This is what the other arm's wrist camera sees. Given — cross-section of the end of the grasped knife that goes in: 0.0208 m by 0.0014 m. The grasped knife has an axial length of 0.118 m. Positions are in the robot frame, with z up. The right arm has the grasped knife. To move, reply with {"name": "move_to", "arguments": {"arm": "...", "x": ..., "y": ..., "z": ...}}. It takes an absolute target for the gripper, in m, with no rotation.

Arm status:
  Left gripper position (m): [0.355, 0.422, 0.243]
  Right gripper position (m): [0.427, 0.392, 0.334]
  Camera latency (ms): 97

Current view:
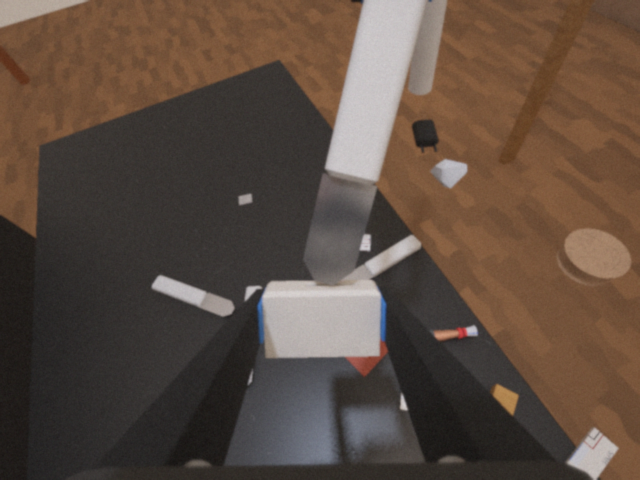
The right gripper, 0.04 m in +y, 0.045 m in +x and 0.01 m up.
{"name": "move_to", "arguments": {"arm": "right", "x": 0.472, "y": 0.432, "z": 0.344}}
